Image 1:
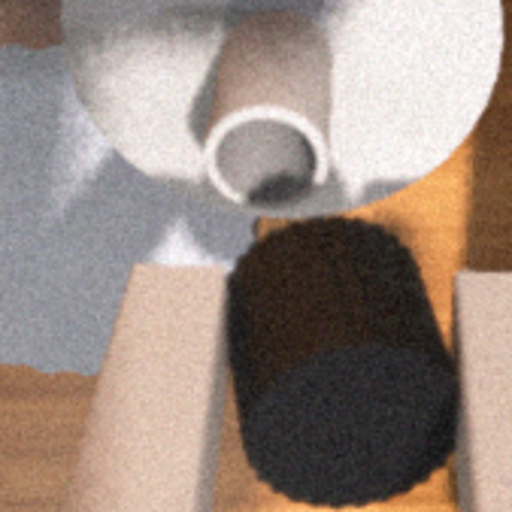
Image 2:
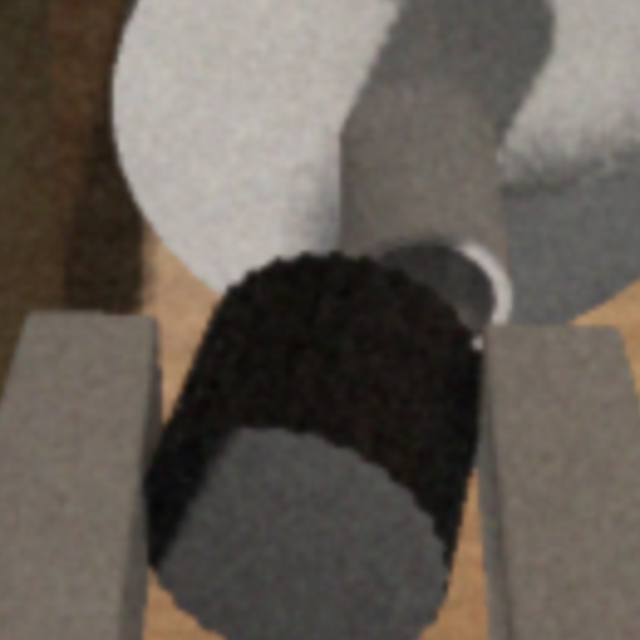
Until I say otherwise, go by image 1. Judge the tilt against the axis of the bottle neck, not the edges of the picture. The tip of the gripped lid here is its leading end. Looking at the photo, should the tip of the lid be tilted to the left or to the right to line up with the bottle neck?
To the right.
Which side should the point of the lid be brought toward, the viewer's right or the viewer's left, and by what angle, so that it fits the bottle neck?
The viewer's right, 11°
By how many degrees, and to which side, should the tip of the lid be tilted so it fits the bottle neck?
11° to the right
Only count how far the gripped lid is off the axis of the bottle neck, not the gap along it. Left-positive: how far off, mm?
-5.7 mm
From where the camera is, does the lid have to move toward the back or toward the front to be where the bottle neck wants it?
front
